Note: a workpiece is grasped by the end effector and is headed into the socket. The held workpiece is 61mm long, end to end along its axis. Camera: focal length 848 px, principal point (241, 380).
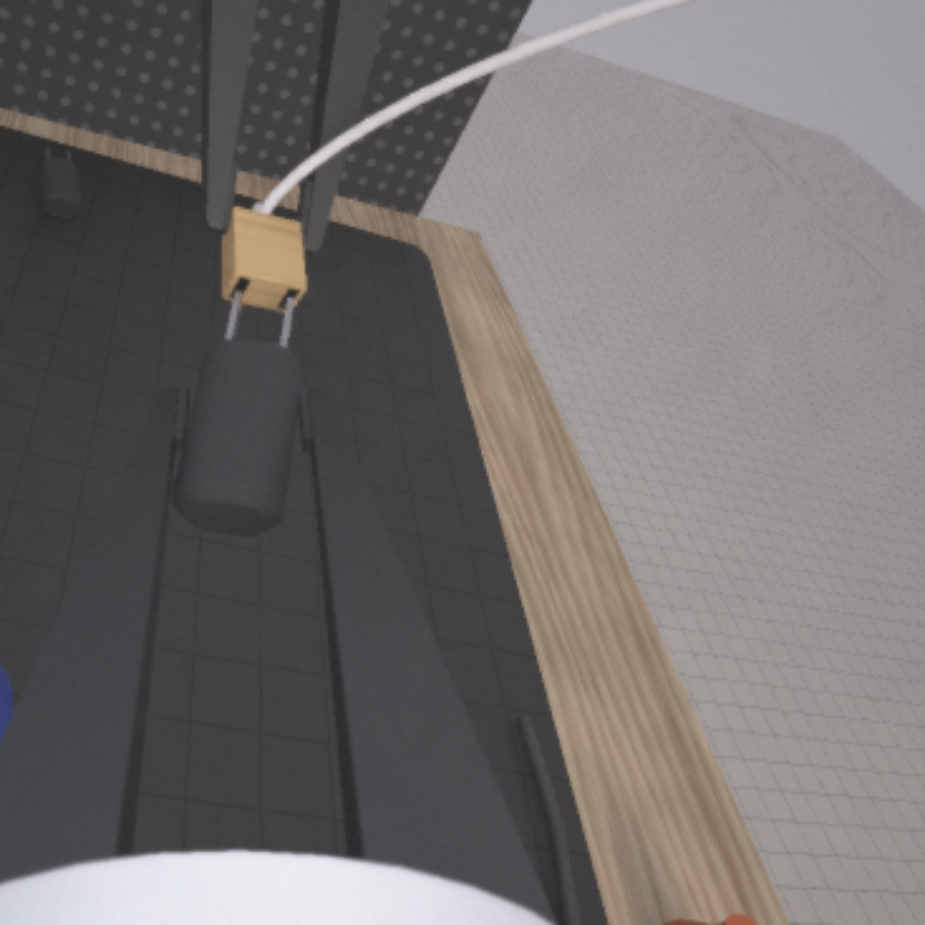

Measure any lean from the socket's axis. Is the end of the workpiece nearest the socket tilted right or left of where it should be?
right
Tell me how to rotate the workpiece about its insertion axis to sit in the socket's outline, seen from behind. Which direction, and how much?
Clockwise, 20 degrees
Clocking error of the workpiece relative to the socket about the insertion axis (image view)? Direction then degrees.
CCW 20 deg
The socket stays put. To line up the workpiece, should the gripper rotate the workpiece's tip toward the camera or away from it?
Rotate the tip 4° toward the camera.
